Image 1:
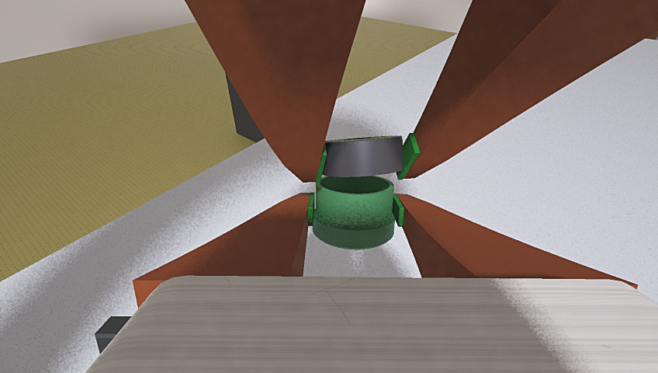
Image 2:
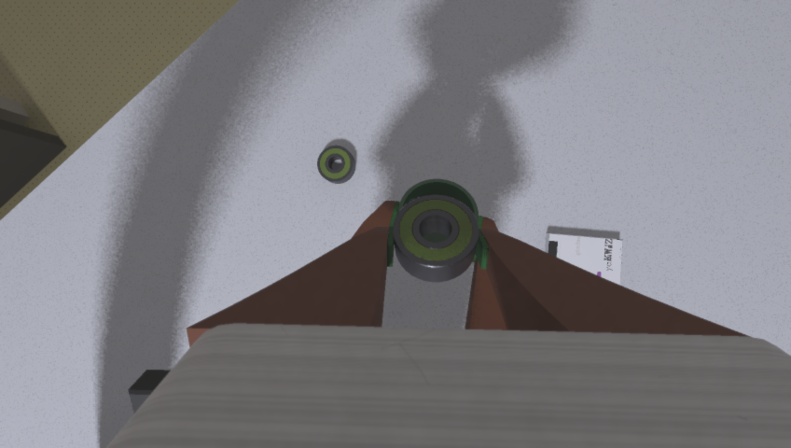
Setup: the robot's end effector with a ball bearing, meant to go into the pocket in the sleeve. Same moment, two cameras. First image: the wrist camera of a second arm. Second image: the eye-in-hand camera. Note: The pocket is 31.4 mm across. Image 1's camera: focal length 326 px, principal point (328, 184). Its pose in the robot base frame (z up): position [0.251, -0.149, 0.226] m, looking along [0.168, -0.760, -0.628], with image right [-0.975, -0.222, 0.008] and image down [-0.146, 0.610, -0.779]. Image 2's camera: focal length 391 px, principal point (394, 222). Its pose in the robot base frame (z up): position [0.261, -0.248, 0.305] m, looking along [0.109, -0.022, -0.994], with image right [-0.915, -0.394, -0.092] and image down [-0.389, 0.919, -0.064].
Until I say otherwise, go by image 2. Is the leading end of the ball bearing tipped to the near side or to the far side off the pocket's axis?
Near side
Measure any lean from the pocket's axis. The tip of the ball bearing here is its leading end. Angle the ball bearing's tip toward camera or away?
away
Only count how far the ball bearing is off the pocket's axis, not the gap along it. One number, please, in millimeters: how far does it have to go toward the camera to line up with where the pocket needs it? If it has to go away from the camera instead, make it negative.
-20 mm
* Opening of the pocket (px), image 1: (354, 183)
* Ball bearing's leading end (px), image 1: (361, 170)
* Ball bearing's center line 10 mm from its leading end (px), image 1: (360, 144)
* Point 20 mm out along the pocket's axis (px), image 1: (356, 138)
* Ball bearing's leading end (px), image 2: (434, 245)
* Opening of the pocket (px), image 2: (438, 213)
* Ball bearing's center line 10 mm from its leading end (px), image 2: (435, 231)
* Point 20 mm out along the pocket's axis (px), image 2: (442, 189)
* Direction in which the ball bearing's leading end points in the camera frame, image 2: [0.07, 0.55, 0.83]
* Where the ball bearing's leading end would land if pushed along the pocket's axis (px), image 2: (432, 255)
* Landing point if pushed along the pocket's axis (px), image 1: (360, 196)
